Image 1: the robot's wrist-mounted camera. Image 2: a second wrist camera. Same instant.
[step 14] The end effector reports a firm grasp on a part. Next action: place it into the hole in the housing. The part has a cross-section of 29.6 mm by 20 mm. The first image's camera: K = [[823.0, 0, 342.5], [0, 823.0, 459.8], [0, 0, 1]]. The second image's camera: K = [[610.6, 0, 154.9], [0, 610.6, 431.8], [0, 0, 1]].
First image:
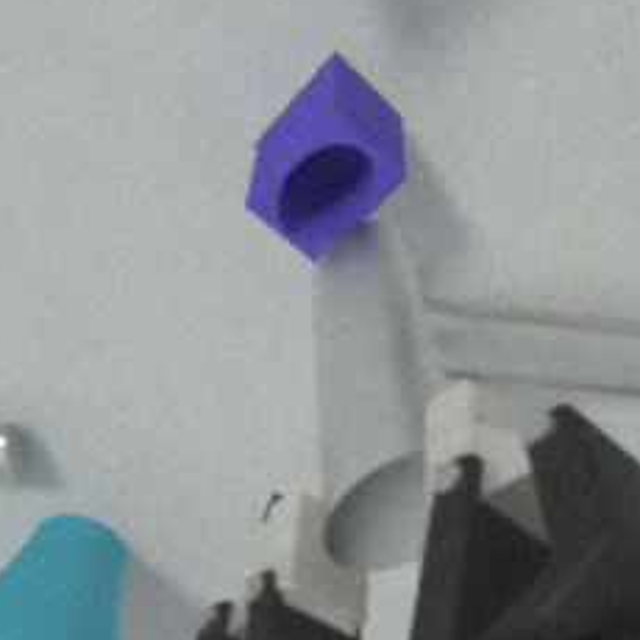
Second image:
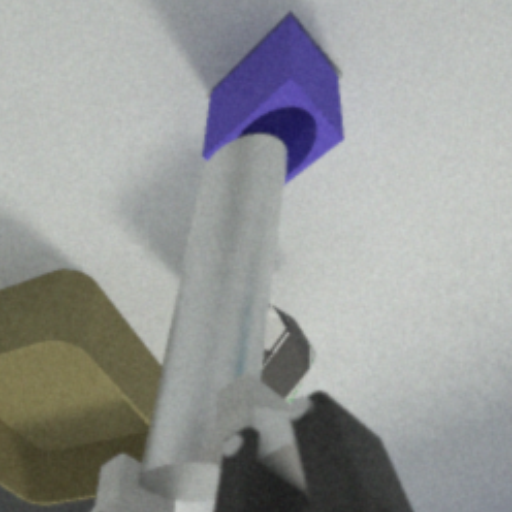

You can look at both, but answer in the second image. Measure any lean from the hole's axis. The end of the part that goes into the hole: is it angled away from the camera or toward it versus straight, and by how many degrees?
Toward the camera, 7°
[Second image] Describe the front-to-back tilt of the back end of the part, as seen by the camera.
Leaning away from the camera
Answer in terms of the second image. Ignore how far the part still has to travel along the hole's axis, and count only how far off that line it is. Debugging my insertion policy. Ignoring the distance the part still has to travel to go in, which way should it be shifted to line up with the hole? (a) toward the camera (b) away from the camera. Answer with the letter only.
b
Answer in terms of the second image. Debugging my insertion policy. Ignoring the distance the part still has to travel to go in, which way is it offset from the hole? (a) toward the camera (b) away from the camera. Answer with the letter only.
a
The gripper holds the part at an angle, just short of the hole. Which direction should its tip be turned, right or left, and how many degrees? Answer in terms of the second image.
Left, 4 degrees
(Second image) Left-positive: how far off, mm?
9 mm
